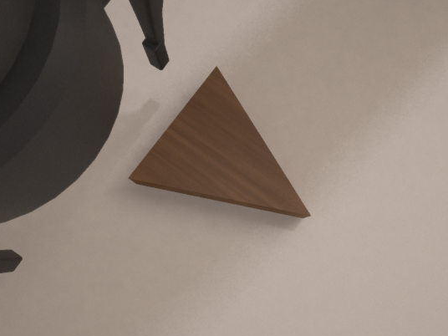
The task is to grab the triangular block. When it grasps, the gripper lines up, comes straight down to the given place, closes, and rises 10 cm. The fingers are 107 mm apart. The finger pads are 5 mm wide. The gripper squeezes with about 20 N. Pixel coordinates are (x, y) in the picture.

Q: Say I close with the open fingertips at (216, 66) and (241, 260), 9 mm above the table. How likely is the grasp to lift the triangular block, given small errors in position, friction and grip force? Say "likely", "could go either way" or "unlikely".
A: could go either way
